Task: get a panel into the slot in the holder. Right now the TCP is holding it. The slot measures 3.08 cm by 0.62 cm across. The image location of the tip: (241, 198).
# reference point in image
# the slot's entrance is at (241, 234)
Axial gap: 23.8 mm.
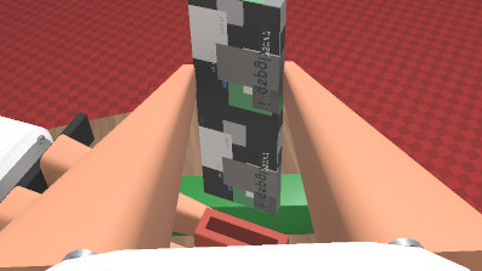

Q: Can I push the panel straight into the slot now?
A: Yes. It's lined up and straight, so slide it straight in.
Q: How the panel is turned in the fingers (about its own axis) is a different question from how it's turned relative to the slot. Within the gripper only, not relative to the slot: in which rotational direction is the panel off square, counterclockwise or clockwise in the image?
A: Clockwise
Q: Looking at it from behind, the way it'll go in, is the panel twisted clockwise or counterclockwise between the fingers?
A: clockwise
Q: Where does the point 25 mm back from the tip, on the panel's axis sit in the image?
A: (240, 154)
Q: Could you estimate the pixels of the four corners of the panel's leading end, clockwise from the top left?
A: (209, 181), (280, 204), (276, 216), (204, 192)
